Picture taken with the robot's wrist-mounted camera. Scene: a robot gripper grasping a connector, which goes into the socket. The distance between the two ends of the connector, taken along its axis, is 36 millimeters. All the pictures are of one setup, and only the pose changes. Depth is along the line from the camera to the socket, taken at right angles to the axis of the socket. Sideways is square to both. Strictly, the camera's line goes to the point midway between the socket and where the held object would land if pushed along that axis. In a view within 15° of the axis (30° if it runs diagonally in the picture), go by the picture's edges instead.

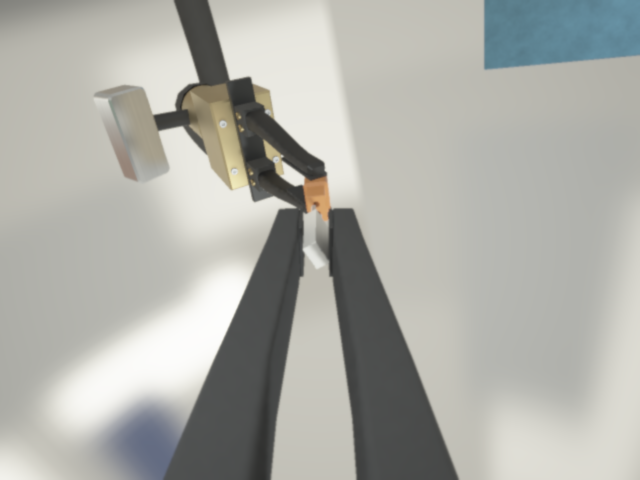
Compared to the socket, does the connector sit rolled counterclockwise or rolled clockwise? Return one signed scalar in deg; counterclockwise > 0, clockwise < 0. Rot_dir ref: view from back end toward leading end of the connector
23.8
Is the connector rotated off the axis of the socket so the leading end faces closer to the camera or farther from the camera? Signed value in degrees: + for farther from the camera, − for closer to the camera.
0.0
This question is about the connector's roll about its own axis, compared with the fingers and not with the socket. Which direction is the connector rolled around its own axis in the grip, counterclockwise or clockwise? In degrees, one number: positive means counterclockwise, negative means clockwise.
30.1
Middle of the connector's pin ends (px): (316, 211)
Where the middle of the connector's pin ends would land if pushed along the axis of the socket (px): (316, 206)

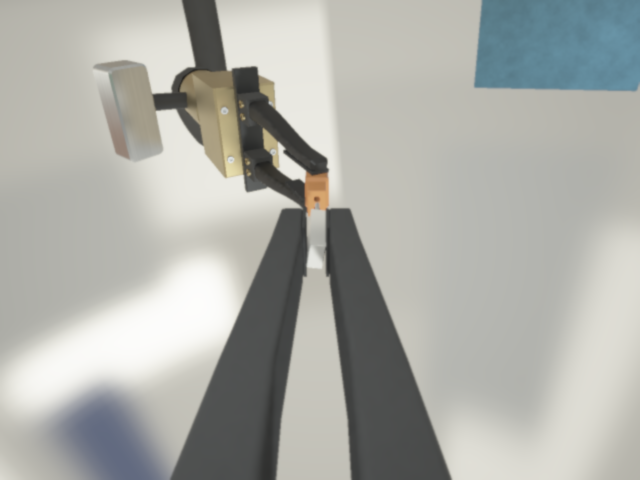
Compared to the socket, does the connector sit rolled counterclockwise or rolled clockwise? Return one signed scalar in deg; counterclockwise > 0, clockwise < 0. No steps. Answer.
-8.9
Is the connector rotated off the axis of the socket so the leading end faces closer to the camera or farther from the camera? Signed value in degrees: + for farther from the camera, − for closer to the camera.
-2.3
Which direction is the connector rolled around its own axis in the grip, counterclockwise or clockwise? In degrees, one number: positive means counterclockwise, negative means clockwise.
-8.9
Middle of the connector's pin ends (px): (316, 209)
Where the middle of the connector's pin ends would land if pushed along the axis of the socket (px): (316, 201)

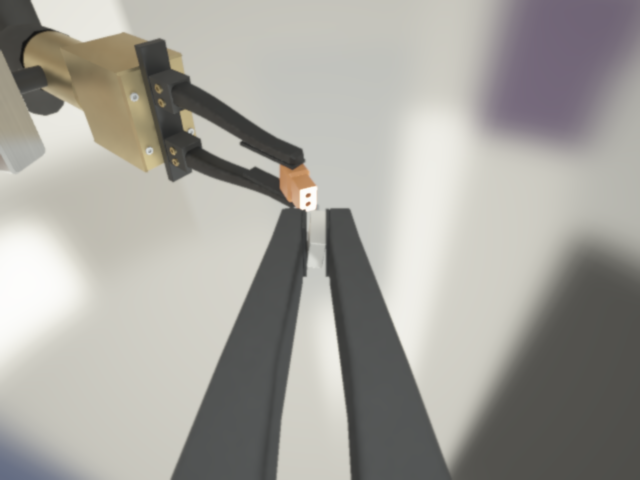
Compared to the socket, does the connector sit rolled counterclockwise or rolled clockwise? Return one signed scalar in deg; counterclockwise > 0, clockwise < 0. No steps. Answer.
-8.0
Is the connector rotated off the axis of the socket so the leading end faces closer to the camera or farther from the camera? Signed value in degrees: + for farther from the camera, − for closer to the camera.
22.0
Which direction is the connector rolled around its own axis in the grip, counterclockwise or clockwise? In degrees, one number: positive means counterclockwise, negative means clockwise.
-8.0
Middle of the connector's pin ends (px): (316, 211)
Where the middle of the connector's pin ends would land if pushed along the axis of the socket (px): (308, 199)

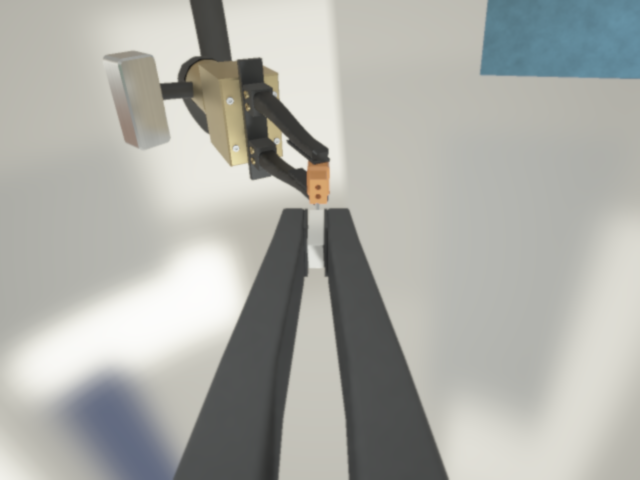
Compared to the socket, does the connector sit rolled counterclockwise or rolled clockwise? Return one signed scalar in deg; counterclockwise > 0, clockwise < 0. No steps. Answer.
1.7
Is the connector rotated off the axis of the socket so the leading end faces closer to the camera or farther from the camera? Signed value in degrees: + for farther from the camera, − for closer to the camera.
0.0
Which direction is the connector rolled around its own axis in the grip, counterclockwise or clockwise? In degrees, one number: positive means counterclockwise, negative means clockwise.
1.7
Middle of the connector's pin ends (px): (317, 209)
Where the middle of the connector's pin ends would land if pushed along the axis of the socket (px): (318, 189)

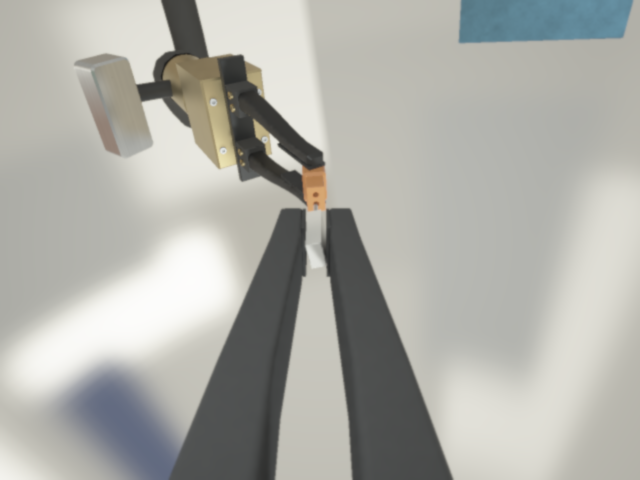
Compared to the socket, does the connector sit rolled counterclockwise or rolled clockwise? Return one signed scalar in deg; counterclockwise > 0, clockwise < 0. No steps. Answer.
9.1
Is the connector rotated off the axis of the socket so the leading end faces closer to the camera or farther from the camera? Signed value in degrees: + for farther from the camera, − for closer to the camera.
4.9
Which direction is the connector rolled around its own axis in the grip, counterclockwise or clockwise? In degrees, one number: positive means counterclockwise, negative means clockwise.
11.6
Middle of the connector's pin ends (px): (316, 211)
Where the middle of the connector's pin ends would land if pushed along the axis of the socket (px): (315, 197)

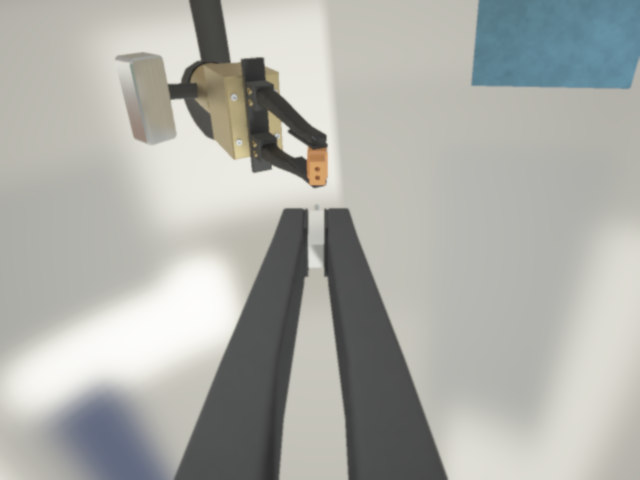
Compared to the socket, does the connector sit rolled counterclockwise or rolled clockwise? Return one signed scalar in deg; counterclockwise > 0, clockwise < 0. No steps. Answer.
0.0
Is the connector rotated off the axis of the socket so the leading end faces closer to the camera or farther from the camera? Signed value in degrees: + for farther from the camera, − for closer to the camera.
0.0
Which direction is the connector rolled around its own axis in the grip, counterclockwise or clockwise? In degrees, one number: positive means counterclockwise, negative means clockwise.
0.0
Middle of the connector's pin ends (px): (316, 211)
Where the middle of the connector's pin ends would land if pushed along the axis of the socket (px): (317, 173)

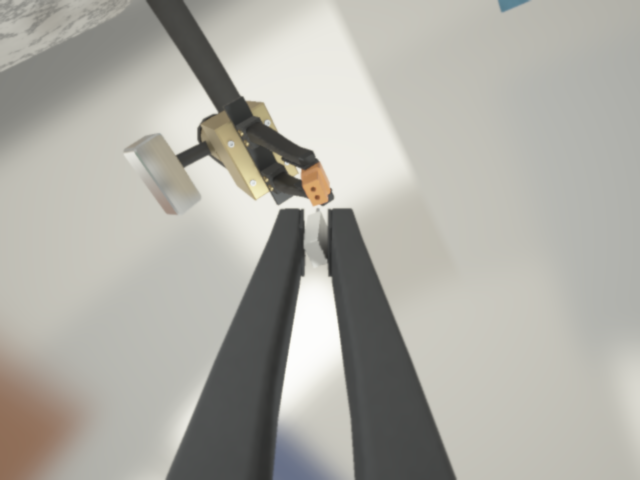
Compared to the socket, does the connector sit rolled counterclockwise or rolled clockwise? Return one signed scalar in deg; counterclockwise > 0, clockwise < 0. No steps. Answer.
-2.0
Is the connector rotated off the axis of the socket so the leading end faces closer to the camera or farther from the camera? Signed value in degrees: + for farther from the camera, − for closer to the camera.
3.9
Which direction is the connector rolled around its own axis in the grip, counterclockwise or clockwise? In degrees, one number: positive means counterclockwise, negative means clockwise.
21.1
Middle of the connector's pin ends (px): (320, 214)
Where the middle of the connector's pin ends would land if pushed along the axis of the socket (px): (320, 188)

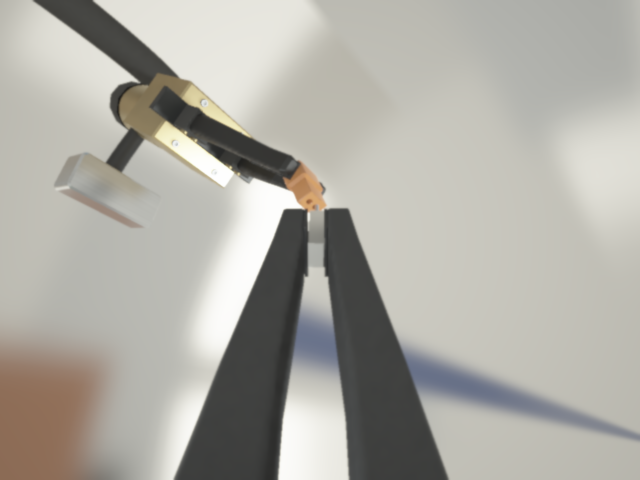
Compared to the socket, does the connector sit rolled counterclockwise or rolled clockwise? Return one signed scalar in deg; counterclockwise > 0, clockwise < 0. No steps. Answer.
-38.6
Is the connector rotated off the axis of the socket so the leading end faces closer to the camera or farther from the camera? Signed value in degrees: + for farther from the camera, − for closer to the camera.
20.4
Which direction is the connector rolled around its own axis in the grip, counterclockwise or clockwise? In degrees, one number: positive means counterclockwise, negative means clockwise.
-1.4
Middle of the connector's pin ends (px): (316, 211)
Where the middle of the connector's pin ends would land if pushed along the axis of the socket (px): (312, 202)
